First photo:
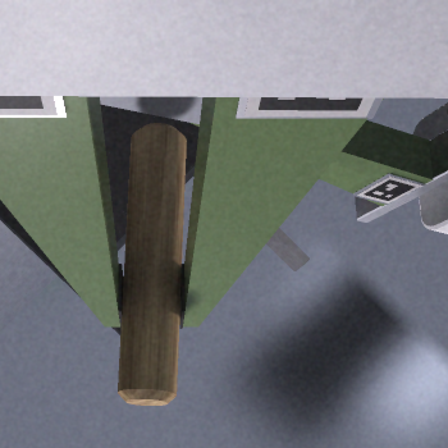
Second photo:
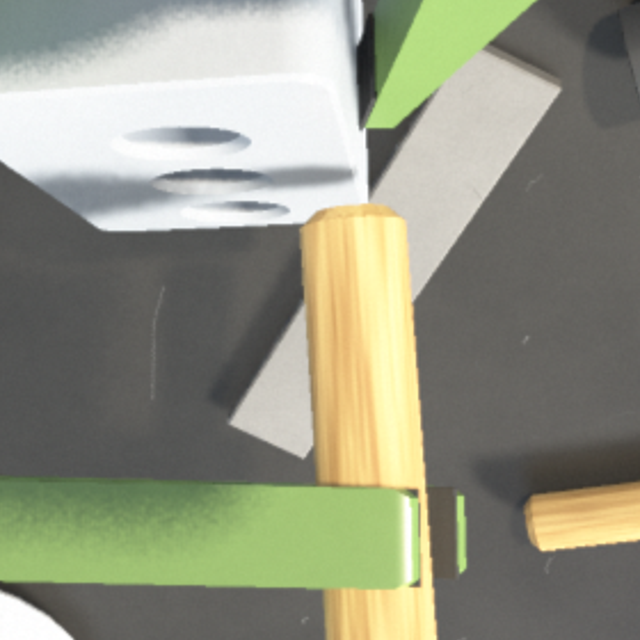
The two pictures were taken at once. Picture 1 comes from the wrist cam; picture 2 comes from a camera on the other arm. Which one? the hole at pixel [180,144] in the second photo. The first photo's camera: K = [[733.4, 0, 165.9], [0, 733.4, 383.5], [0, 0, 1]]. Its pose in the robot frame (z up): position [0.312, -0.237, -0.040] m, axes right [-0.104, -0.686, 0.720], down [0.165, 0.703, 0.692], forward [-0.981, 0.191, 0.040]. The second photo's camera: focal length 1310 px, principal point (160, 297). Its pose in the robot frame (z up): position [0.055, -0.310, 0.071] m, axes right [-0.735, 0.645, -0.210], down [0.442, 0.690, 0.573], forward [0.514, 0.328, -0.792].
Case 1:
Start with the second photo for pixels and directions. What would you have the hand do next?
Tilt the held round peg's rear end 2 degrees left, pivoting on its tip. Move the held round peg 21.2 mm left and 19.3 mm closer to the camera. Then slide it straight in.
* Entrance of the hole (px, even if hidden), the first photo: (270, 91)
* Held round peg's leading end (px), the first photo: (159, 133)
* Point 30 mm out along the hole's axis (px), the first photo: (273, 207)
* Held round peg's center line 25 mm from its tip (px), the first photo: (154, 227)
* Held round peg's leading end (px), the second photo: (351, 210)
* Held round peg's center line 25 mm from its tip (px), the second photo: (364, 399)
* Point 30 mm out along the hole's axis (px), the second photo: (184, 394)
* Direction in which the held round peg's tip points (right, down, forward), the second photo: [-0.05, -0.99, 0.11]
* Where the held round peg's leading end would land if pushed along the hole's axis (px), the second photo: (350, 173)
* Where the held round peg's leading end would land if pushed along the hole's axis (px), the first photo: (159, 115)
